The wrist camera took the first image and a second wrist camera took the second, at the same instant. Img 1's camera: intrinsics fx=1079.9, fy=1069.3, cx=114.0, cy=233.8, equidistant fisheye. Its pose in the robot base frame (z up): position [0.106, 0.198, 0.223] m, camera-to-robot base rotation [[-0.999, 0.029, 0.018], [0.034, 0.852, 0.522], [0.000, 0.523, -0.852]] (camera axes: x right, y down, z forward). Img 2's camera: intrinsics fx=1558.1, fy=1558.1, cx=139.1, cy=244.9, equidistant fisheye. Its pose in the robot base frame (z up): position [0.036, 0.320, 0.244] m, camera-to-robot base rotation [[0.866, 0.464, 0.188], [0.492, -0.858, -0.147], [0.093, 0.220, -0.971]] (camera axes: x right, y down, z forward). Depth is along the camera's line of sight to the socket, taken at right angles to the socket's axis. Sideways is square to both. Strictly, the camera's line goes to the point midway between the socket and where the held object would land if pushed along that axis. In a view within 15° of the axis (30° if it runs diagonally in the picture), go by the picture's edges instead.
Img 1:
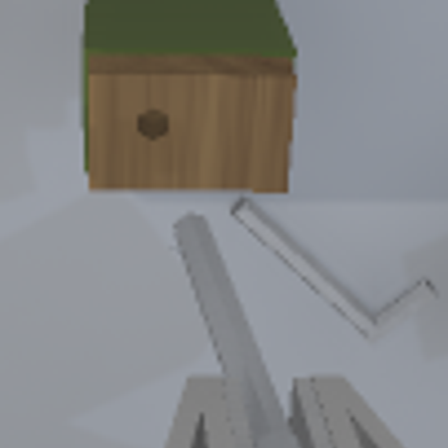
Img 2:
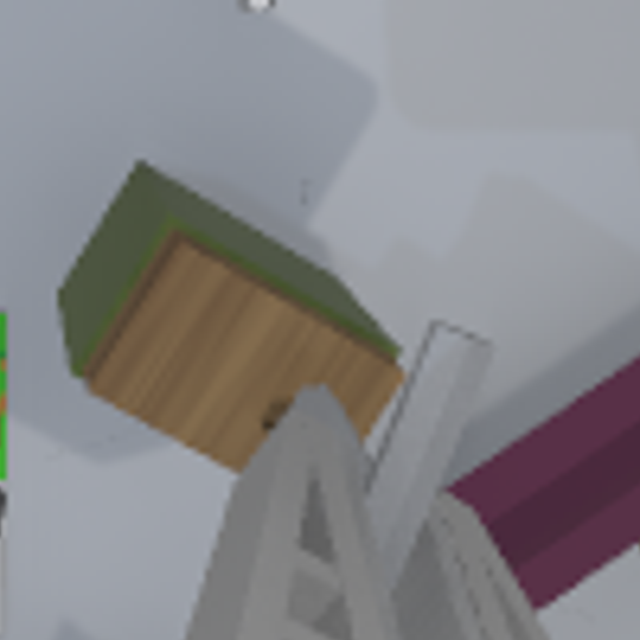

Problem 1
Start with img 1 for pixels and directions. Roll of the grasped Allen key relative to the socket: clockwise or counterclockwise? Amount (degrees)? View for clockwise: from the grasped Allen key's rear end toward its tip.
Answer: Unclear from this view: somewhere between 4° clockwise and 29° counterclockwise. I'd look again from closer, or from another side.
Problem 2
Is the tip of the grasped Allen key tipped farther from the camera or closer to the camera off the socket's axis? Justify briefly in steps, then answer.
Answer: Tip at (190, 226)
30 mm back along its center line: (234, 344)
If it were straight, that would be at (202, 338)
The difference has a component of 10.6 px farther from the camera
At about 5.69 px/mm, that's 10.6 / 5.69 = 1.9 mm
Its rear end leans asin(1.9 / 30) = 4° that way, so its tip points closer to the camera
Answer: closer
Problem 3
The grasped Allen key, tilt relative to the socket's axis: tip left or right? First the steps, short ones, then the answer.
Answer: Tip at (190, 226)
30 mm back along its center line: (234, 344)
If it were straight, that would be at (202, 338)
The difference has a component of 31.6 px right
At about 7.26 px/mm, that's 31.6 / 7.26 = 4.4 mm
Its rear end leans asin(4.4 / 30) = 8° that way, so its tip points left
Answer: left
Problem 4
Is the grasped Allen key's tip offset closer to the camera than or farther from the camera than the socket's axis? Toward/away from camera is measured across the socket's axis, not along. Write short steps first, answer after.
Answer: Img 1: tip at (190, 226), socket at (153, 124)
Img 2: tip at (315, 408), socket at (283, 420)
Let g be the gap along the axis, d the offset away from img 1's camera, and s the offset to the right in img 1
s ≈ 4.4 mm
In img 1 it looks 16.9 mm out along the axis: 0.43 g + 0.9 d - 0.02 s = 16.9
In img 2 it looks 0.6 mm out along the axis: 0.37 g - 0.55 d - 0.75 s = 0.6
Solving: g = 22.6 mm, d = 8.1 mm
Answer: farther
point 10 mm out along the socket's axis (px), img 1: (155, 150)
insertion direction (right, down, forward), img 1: [0.00, -0.52, 0.85]
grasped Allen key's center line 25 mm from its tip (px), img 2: (339, 459)
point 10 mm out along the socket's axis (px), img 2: (297, 446)
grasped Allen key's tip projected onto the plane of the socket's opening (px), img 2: (281, 353)
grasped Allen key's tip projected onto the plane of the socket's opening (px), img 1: (182, 162)
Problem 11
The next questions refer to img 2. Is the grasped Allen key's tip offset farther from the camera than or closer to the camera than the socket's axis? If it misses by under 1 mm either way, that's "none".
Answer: closer
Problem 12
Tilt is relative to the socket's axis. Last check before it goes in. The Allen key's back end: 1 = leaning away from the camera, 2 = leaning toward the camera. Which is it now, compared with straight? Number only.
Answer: 2
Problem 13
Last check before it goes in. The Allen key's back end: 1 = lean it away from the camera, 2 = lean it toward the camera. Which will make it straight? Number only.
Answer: 1
